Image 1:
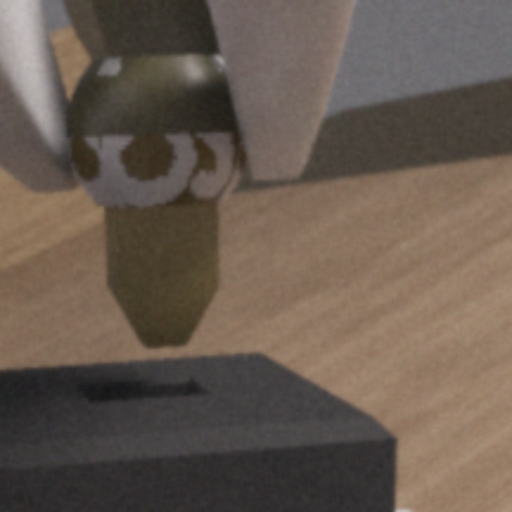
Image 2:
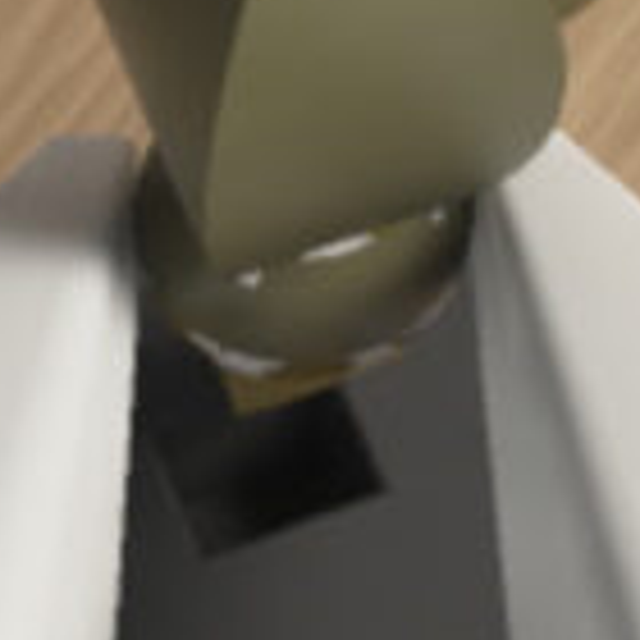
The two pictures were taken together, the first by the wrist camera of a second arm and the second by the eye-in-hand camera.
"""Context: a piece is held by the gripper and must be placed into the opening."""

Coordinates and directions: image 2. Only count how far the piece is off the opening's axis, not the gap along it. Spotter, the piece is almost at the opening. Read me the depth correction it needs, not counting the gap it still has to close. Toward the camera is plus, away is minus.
+3.9 mm

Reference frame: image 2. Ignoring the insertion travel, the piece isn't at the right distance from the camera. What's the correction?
Bring it closer to the camera.

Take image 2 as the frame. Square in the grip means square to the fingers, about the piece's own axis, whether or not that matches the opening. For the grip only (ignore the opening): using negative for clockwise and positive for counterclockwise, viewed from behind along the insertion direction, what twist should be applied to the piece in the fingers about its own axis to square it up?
-21°

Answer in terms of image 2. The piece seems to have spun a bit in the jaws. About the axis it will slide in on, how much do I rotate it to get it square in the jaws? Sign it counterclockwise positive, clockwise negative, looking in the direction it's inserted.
-21°

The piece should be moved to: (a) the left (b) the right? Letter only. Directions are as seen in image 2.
a
